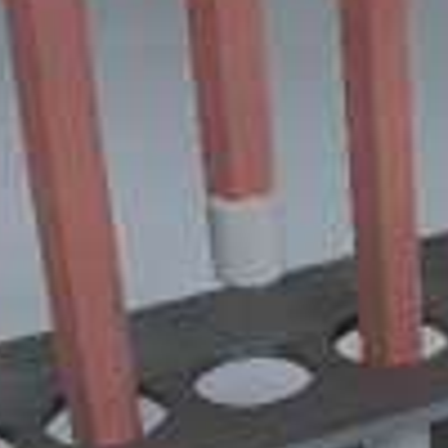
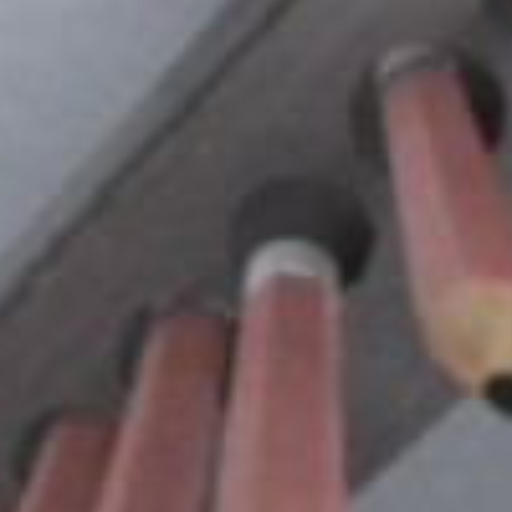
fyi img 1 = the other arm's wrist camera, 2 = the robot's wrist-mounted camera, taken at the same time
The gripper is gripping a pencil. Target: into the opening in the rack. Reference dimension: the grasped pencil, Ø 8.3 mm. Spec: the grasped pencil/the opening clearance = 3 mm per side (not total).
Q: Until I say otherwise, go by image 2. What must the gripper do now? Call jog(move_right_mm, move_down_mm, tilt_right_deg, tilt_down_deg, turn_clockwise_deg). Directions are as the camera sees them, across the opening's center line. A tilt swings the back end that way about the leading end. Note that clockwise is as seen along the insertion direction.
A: jog(0.5, -0.8, 0, 0, 0)
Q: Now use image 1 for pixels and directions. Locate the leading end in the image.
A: (250, 277)
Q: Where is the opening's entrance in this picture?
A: (252, 372)
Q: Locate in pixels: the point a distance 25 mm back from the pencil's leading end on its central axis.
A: (229, 64)
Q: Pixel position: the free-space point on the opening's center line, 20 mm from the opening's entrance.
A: (235, 214)
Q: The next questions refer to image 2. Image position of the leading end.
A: (292, 277)
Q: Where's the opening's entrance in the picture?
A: (300, 240)
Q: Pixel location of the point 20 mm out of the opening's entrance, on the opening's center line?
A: (298, 292)
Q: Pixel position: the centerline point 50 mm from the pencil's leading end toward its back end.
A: (282, 459)
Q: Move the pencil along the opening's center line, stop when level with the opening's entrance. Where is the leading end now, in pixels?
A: (294, 246)
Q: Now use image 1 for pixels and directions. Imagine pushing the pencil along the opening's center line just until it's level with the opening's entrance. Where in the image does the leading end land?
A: (259, 370)
